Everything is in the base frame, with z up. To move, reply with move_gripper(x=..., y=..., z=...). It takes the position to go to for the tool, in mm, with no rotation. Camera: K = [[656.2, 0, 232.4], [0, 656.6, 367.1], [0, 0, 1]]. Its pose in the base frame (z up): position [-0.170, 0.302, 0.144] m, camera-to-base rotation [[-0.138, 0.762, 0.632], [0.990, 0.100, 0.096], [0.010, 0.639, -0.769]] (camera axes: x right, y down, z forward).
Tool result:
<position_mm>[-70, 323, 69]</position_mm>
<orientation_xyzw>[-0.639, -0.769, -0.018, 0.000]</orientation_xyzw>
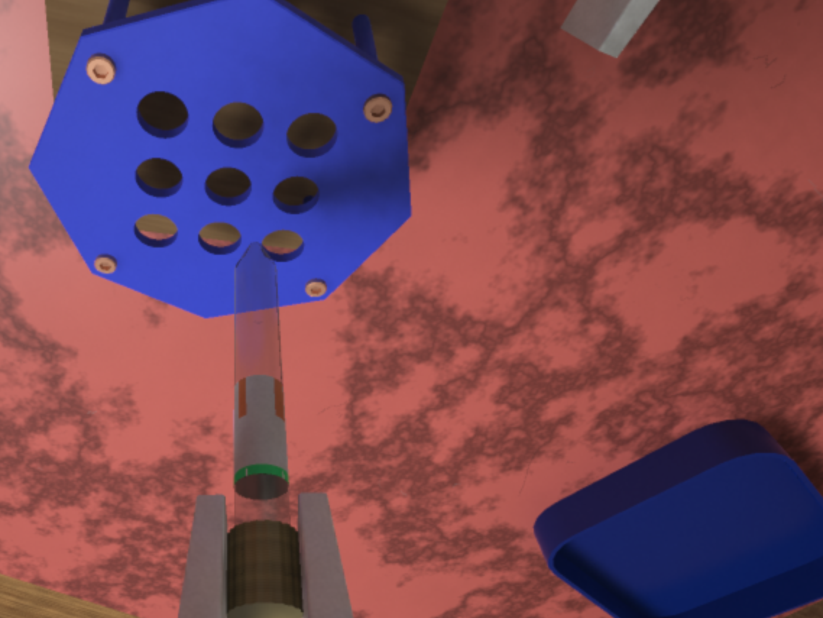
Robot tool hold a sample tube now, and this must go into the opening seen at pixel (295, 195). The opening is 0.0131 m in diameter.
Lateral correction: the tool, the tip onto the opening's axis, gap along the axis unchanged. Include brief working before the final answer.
Now at [-70, 323, 69]
Move by [-1, 11, 0]
x: -70 - 1 = -71
y: 323 + 11 = 334
z: 69 + 0 = 69
=> move_gripper(x=-71, y=334, z=69)
